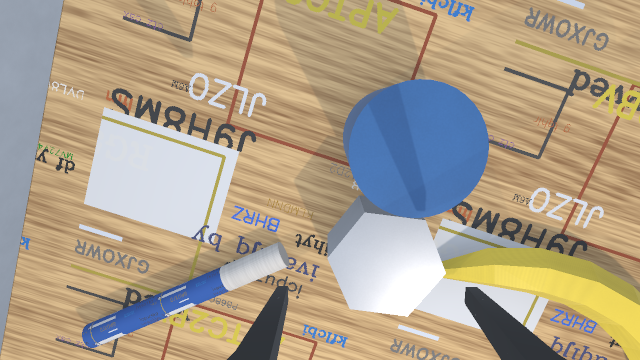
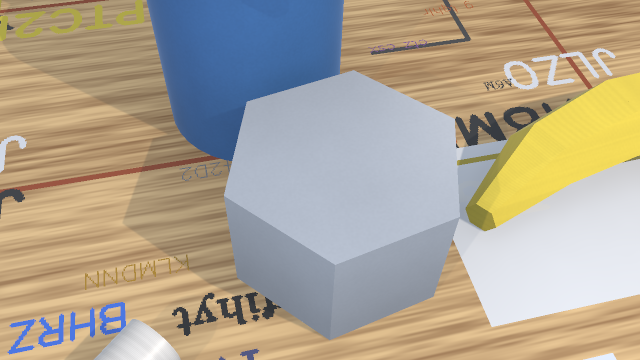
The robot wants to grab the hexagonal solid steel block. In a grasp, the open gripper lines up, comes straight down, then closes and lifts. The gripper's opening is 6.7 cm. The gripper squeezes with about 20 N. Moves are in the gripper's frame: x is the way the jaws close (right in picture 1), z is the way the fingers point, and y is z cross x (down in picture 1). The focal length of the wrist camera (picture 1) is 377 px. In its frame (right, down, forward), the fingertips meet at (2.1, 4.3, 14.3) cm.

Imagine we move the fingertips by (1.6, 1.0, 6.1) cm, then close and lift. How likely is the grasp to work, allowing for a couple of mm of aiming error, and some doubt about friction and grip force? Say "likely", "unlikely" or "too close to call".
too close to call

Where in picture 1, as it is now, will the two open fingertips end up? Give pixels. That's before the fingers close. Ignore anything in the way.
(329, 255) and (453, 256)

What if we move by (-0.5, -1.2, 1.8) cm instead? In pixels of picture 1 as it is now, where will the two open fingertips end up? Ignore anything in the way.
(280, 246) and (440, 247)

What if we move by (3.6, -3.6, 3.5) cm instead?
(374, 183) and (524, 183)

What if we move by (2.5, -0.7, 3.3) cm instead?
(349, 245) and (495, 245)

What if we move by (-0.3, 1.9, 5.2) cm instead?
(294, 278) and (422, 279)
